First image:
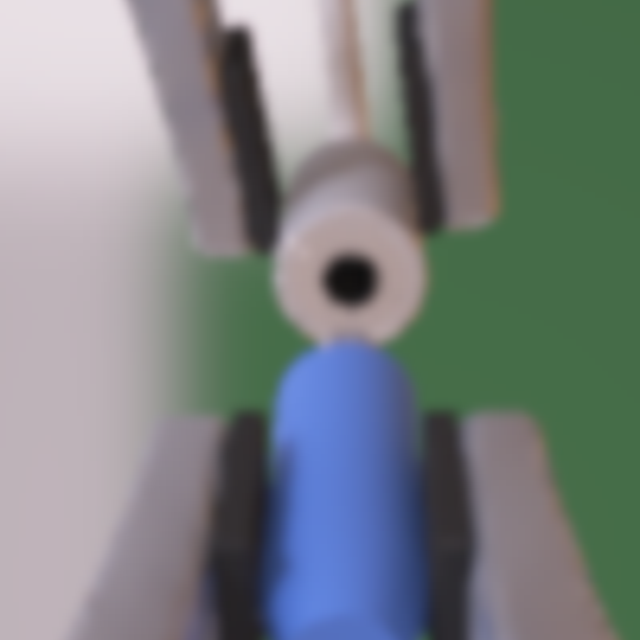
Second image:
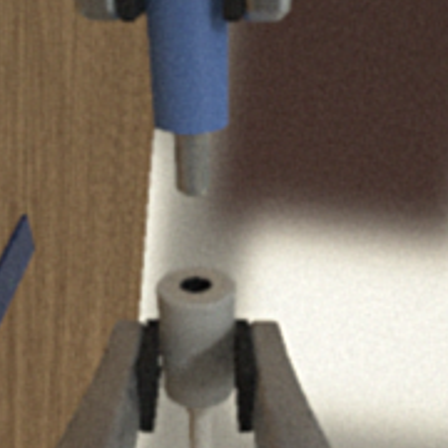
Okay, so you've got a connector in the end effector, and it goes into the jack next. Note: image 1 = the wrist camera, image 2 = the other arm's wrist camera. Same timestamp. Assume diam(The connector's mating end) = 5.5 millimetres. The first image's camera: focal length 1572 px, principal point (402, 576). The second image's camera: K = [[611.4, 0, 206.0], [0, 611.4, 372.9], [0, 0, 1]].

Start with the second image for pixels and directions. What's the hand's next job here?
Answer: It's lined up and straight, so slide it straight in.
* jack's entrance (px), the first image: (351, 280)
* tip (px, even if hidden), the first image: (349, 353)
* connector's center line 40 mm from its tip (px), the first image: (344, 593)
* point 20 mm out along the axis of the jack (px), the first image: (349, 363)
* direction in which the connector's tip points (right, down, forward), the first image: [-0.02, -0.52, 0.85]
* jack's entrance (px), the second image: (195, 285)
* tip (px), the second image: (193, 191)
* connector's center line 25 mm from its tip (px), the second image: (187, 17)
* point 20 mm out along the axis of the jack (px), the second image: (192, 177)
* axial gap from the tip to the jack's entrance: 17.5 mm
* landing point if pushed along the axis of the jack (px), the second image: (196, 284)
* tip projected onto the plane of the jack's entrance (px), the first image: (350, 281)
